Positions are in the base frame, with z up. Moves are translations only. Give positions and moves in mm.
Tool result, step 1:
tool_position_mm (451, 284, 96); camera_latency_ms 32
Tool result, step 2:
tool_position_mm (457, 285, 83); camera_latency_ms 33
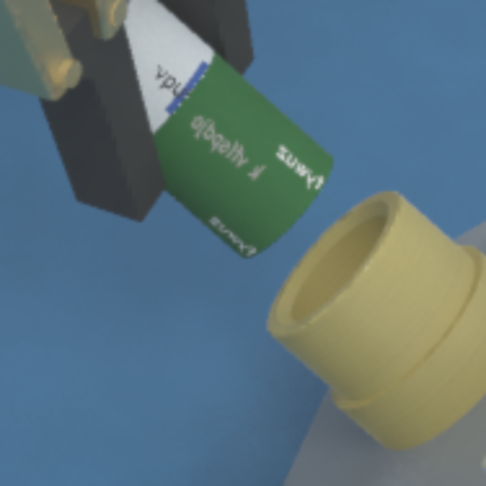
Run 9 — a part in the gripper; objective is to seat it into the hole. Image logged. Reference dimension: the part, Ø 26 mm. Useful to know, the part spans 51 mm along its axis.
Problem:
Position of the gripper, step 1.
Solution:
(451, 284, 96)
